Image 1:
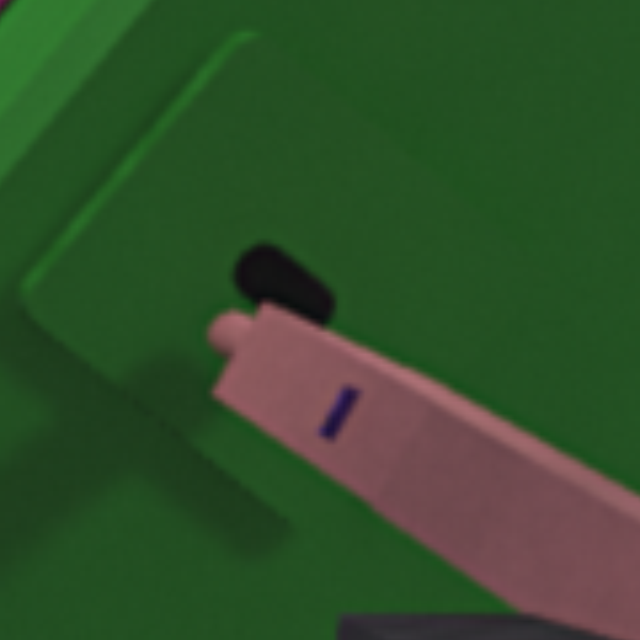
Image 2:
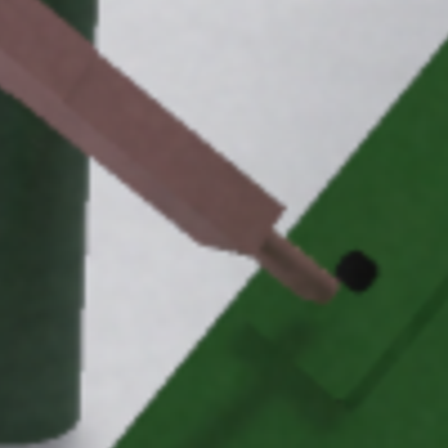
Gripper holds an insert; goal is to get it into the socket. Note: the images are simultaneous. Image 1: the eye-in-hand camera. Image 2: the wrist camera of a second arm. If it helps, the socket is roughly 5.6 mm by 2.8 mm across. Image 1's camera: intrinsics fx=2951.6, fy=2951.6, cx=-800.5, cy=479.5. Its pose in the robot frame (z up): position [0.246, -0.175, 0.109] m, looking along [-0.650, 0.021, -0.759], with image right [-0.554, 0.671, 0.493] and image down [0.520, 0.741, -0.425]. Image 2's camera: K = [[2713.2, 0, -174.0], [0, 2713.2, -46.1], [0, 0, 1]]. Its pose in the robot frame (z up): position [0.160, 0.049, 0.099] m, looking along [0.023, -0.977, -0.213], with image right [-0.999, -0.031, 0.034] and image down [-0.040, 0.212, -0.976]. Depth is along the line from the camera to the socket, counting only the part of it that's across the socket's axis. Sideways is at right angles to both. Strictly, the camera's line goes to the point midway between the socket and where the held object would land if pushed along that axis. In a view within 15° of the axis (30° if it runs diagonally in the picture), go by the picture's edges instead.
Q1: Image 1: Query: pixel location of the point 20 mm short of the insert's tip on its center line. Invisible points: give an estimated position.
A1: (430, 454)
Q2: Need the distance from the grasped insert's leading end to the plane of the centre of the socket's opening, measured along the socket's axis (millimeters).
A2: 1.5
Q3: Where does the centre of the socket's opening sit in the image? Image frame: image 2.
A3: (356, 271)
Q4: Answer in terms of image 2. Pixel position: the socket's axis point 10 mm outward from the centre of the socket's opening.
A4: (265, 195)
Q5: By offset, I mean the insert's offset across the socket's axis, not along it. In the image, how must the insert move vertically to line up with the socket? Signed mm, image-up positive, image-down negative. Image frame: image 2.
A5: +2.8 mm
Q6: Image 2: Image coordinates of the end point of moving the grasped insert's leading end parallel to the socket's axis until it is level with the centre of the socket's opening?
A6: (333, 301)
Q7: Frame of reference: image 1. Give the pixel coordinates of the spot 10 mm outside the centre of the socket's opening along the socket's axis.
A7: (373, 341)
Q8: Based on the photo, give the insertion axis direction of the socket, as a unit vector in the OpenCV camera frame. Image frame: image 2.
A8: [0.74, 0.59, 0.32]
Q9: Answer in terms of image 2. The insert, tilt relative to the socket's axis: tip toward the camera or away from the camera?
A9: toward
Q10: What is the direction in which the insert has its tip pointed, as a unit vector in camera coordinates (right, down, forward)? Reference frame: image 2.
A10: [0.75, 0.60, 0.28]
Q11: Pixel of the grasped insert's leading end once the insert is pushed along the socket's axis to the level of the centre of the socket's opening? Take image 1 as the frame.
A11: (244, 338)
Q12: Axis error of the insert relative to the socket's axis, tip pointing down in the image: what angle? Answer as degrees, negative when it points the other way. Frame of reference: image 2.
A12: 0.0
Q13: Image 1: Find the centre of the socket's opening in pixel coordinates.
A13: (284, 290)
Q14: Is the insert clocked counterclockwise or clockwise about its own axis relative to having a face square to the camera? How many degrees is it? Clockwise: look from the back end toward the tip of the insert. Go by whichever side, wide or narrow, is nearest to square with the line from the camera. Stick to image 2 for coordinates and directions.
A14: Hard to tell from this view: somewhere between 9.0 deg counterclockwise and 39.0 deg counterclockwise. A closer look or another angle would help.
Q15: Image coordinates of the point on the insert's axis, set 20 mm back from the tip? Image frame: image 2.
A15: (128, 133)
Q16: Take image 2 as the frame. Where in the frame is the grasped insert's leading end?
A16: (319, 290)
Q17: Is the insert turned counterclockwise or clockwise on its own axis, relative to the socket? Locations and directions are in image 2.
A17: counterclockwise
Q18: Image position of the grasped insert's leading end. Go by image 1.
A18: (256, 346)
